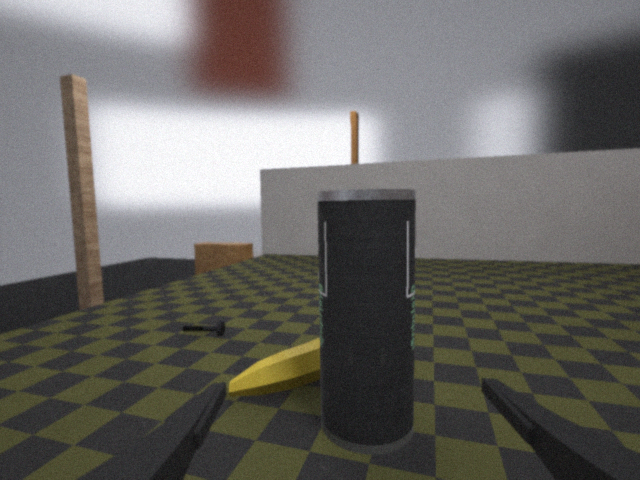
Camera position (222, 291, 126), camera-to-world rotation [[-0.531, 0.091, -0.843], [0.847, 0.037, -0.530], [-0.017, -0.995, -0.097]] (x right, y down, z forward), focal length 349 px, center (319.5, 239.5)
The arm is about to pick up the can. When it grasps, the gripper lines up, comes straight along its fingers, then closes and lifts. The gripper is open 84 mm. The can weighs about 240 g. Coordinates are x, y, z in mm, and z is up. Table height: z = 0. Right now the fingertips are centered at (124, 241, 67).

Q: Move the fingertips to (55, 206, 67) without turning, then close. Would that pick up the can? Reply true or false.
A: true

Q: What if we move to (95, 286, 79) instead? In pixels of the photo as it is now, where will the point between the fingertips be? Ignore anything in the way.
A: (514, 348)

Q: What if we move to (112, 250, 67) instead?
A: (390, 378)
